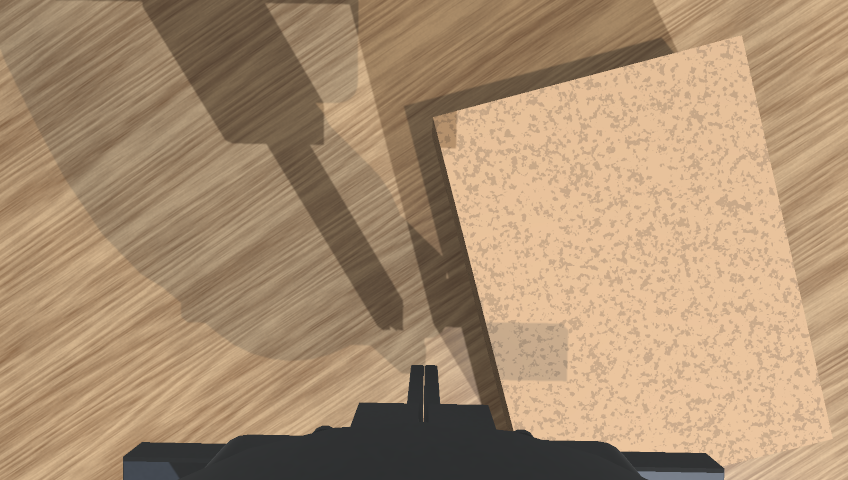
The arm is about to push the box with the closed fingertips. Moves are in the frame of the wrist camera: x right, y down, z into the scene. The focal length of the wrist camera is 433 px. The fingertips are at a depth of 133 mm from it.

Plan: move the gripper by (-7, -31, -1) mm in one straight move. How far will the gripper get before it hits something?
All the way

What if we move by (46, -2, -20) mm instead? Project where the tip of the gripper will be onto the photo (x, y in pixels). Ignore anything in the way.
(601, 398)

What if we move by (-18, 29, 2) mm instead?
(365, 470)

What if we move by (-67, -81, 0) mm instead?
(207, 114)
